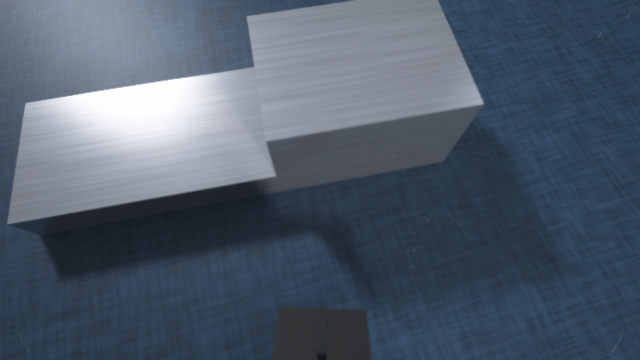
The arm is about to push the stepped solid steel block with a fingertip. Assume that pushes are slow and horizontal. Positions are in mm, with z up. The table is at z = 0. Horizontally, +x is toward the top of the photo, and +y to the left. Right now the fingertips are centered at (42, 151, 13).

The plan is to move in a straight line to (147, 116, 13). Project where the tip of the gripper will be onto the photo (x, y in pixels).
(407, 53)

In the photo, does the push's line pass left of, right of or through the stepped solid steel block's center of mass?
Right of it

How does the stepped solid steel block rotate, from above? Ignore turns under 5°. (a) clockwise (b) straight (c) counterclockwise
c
